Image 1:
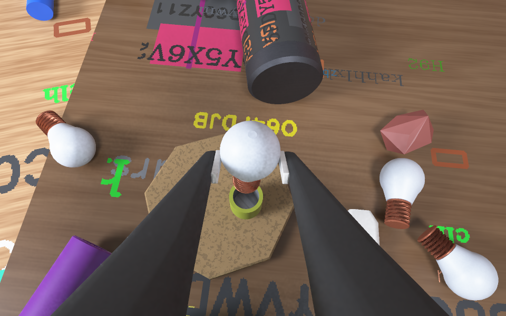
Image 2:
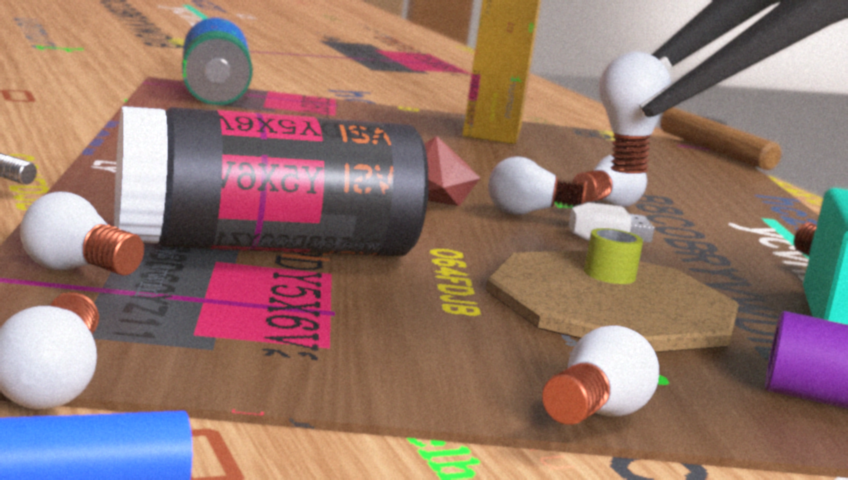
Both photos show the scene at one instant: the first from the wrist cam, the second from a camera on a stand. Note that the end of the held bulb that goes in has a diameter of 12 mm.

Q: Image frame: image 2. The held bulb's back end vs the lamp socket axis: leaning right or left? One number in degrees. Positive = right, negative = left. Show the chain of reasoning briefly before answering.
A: Leading end at (629, 170)
30 mm back along its center line: (635, 73)
If it were straight, that would be at (646, 74)
The difference has a component of 10.9 px left
At about 3.34 px/mm, that's 10.9 / 3.34 = 3.3 mm
Its back end leans asin(3.3 / 30) = 6° that way, so its leading end points right
Answer: -6
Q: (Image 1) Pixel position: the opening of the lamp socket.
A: (246, 196)
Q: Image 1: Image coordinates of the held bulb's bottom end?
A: (246, 181)
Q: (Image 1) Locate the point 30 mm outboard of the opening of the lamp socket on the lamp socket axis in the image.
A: (246, 173)
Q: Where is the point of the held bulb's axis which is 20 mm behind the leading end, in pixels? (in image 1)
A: (249, 158)
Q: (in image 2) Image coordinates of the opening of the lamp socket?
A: (616, 235)
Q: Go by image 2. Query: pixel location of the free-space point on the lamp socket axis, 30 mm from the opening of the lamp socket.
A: (634, 143)
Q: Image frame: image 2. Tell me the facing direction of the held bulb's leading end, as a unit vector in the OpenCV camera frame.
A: [-0.03, 0.97, 0.25]
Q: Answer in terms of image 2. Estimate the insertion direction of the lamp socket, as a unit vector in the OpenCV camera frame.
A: [-0.13, 0.95, 0.29]
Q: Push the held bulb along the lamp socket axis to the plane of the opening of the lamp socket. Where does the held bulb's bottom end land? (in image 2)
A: (616, 235)
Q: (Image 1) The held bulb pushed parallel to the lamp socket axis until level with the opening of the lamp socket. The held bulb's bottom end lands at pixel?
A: (246, 196)
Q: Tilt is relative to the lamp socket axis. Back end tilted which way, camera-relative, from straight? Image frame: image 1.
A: Away from the camera.
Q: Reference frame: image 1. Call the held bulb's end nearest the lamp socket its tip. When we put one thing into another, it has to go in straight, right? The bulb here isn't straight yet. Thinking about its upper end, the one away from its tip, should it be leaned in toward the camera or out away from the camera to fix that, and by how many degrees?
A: In toward the camera, 6 degrees.
